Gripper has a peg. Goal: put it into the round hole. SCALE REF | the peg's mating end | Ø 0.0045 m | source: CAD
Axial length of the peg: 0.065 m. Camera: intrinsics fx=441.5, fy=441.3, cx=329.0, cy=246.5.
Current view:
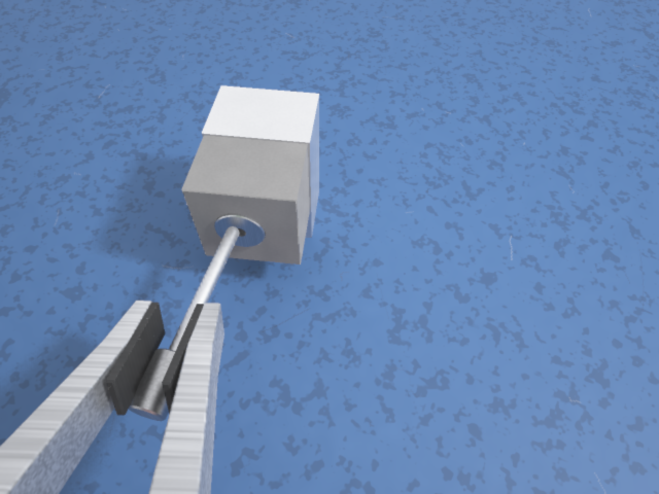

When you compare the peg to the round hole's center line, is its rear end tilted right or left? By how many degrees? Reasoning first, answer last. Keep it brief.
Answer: Tip at (234, 228)
50 mm back along its center line: (171, 361)
If it were straight, that would be at (194, 365)
The difference has a component of 24.1 px left
At about 3.62 px/mm, that's 24.1 / 3.62 = 6.7 mm
Its rear end leans asin(6.7 / 50) = 8° that way, so its tip points right
Answer: 8° left

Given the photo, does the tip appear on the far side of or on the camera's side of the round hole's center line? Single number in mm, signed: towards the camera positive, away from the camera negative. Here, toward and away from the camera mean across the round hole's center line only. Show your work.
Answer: Tip at (234, 228), round hole at (239, 232)
Gap along the axis ≈ 1.1 mm
Pushed straight in, it lands at (235, 225)
Its miss has a component of 5.4 px towards the camera
Scale that way ≈ 1.63 px/mm
Offset = 5.4 / 1.63 = 3.3 mm
Answer: +3.3
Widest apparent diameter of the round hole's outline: 13 px
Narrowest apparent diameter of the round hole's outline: 8 px
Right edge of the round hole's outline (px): (245, 234)
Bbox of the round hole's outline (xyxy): [232, 228, 246, 236]
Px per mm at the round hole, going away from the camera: 1.6
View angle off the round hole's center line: 55°
